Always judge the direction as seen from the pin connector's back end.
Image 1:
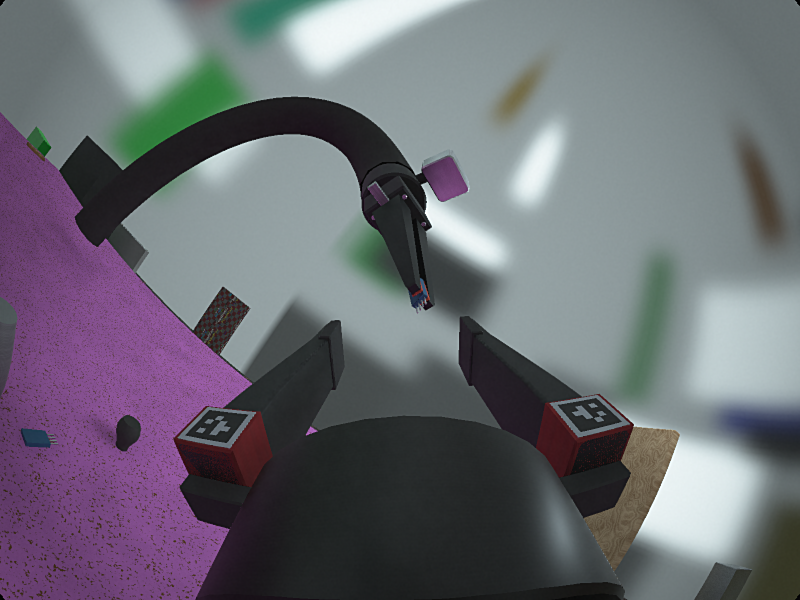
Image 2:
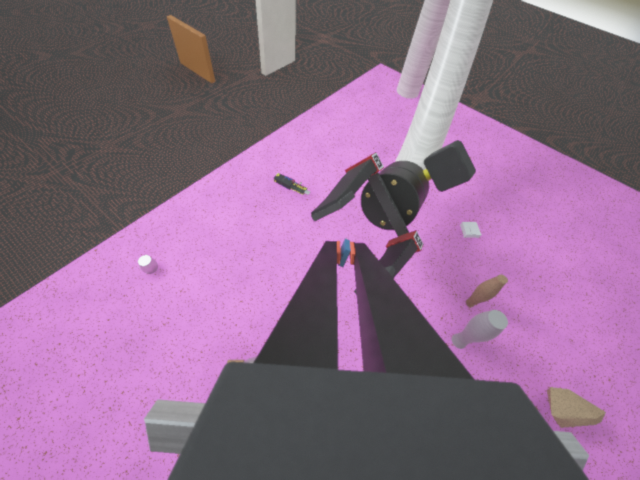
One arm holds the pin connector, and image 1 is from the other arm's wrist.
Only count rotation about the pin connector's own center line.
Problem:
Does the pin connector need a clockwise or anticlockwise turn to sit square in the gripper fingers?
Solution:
Anticlockwise

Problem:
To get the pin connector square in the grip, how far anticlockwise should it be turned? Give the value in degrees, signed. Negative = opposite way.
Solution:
19
